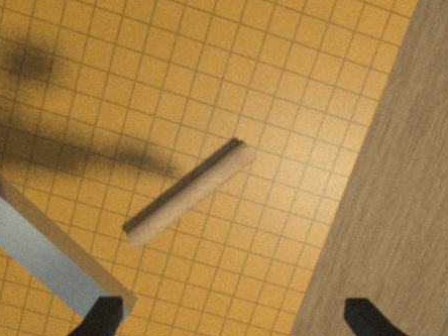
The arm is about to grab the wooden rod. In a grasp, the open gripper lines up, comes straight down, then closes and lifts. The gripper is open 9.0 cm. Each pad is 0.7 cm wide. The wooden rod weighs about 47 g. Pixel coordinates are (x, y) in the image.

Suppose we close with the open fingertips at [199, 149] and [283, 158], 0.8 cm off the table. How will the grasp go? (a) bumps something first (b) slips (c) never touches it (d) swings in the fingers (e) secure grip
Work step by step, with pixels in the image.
Way in: clear.
The fingers overlap it by 1.7 cm from their tips.
They meet a corner or a slope.
That's too steep for friction to hold.
Answer: b
